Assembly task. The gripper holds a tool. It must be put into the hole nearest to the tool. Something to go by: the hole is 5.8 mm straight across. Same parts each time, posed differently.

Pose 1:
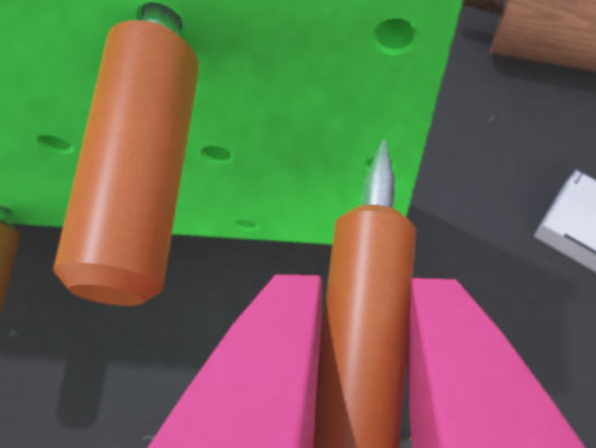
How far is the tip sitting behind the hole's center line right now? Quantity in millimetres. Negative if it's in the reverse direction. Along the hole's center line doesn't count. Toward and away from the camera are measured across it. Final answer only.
+10.5
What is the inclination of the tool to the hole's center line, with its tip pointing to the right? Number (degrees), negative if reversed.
+2
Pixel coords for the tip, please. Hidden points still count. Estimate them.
[384, 140]
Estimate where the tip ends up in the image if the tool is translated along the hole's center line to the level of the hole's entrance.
[386, 86]
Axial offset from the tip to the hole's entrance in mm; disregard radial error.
10.5 mm

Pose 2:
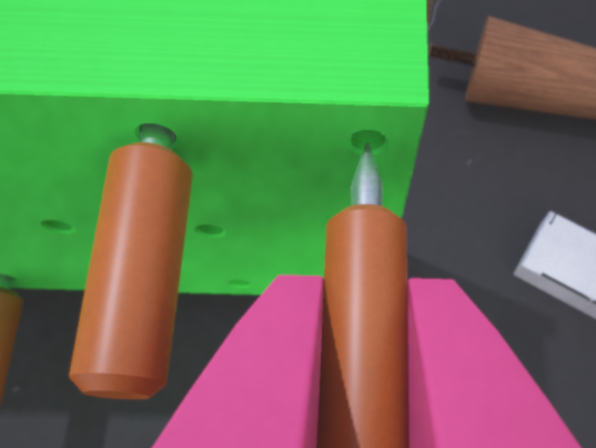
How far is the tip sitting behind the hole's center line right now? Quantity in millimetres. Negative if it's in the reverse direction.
0.0
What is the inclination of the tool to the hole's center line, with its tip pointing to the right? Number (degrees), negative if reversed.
0
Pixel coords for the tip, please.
[367, 144]
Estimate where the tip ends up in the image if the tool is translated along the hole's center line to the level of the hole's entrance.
[367, 143]
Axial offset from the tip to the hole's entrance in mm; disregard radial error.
0.2 mm

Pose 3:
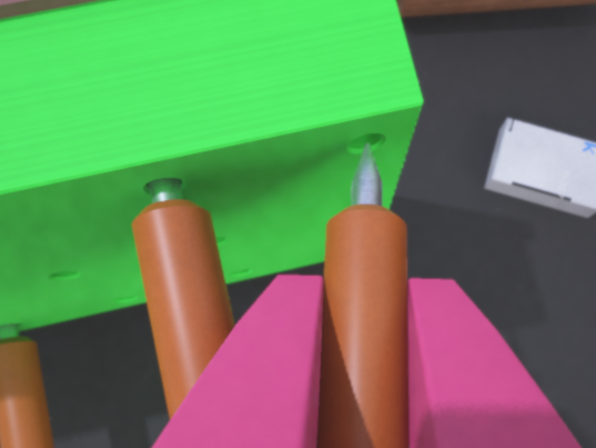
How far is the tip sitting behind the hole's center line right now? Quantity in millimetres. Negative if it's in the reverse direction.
-3.1
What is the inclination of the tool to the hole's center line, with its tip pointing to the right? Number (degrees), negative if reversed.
+13
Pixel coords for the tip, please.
[367, 144]
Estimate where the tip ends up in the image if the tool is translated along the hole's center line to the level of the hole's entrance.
[365, 135]
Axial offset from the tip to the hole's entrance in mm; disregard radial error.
1.5 mm

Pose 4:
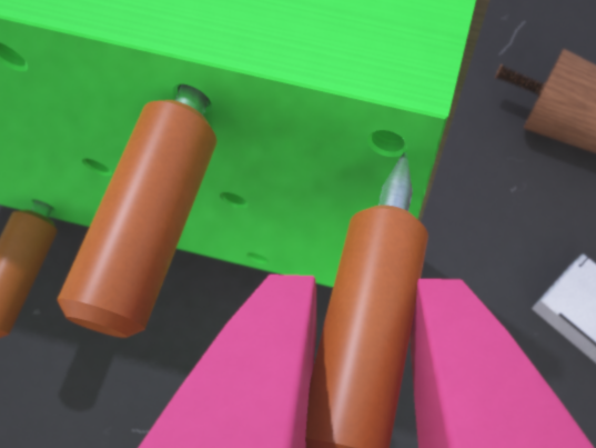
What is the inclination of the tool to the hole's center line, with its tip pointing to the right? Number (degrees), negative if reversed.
-2
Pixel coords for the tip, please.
[405, 153]
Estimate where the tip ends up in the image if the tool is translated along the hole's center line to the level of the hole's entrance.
[406, 148]
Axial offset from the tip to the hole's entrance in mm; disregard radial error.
1.0 mm

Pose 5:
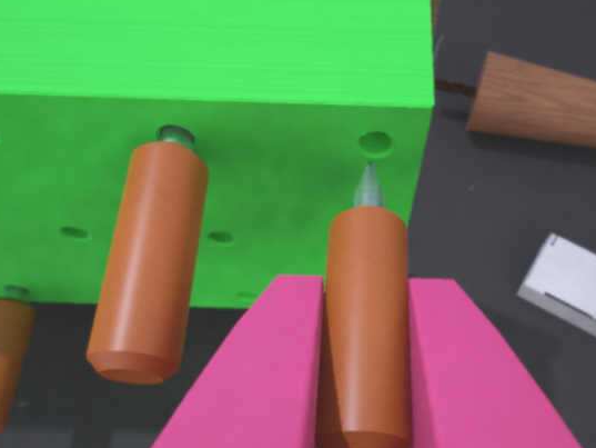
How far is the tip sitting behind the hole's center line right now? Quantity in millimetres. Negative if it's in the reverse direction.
+1.9
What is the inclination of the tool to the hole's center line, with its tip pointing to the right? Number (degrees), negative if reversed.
0
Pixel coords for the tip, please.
[370, 163]
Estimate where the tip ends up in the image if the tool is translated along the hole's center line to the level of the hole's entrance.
[370, 152]
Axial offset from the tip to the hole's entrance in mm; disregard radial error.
2.3 mm

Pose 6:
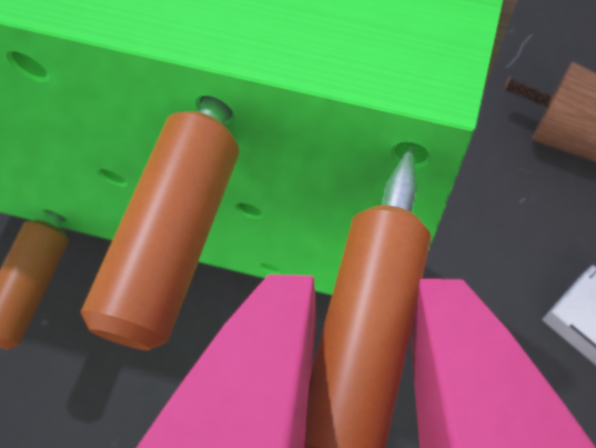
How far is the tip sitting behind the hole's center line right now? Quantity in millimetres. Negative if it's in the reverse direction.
-2.4
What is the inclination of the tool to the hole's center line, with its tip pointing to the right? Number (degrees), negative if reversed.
-1
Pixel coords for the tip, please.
[411, 147]
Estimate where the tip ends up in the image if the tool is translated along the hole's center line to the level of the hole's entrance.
[411, 146]
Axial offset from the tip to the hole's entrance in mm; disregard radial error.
0.2 mm
